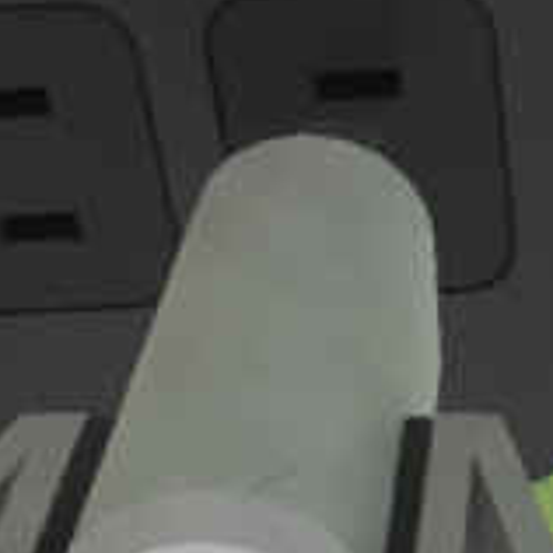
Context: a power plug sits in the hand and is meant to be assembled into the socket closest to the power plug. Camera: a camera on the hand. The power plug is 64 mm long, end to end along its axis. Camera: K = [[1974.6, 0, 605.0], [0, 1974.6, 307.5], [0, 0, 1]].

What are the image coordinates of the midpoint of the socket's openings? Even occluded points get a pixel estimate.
(365, 149)

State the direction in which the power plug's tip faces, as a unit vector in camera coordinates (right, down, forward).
[0.00, -0.52, 0.86]

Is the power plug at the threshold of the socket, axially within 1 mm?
no

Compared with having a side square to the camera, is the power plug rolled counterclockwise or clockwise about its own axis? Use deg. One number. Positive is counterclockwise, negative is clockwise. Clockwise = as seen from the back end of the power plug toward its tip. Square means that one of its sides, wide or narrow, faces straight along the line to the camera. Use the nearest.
16

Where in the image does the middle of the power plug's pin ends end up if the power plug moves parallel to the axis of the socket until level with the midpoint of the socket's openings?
(356, 146)

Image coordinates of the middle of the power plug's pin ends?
(345, 193)

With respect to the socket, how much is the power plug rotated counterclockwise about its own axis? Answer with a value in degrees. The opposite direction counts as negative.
-3

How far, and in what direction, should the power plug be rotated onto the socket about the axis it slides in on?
3 degrees counterclockwise

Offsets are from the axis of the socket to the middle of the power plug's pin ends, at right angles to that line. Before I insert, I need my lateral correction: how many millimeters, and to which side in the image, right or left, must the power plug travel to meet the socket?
0.8 mm, right

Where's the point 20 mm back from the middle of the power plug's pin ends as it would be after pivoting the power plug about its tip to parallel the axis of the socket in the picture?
(317, 325)

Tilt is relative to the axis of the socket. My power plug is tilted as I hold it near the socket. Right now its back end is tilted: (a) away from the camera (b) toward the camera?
b

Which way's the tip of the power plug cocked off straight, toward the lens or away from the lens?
Away

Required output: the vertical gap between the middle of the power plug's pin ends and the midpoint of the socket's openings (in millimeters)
8.3

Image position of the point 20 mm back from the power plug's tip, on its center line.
(317, 314)
